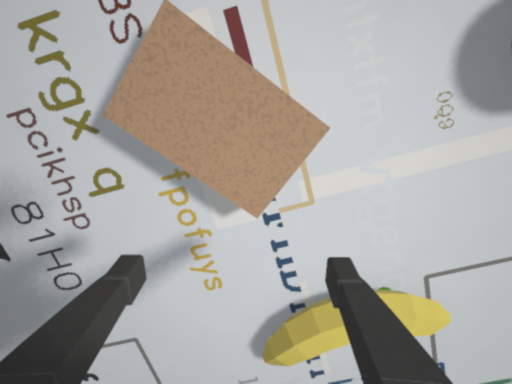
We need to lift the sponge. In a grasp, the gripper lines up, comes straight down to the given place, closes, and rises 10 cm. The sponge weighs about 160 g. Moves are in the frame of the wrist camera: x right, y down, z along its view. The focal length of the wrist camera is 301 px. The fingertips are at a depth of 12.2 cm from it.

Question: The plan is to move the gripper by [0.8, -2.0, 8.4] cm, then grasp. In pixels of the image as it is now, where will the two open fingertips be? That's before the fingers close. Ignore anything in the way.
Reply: [202, 206] and [308, 207]

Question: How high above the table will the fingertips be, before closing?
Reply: 0.5 cm

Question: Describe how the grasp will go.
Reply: It slips out as the fingers close.

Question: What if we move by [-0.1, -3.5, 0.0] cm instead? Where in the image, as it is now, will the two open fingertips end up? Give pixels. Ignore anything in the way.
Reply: [143, 181] and [323, 183]

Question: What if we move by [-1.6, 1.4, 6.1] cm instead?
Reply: [155, 265] and [275, 266]

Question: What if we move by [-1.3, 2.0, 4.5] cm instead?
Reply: [151, 284] and [283, 285]

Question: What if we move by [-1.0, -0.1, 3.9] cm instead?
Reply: [153, 248] and [290, 249]

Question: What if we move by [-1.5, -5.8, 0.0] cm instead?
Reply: [107, 125] and [287, 125]

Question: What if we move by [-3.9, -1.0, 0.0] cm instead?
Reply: [48, 242] and [227, 244]

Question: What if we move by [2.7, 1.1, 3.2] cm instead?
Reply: [220, 272] and [363, 274]

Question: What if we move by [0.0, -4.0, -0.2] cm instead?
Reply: [144, 168] and [326, 169]
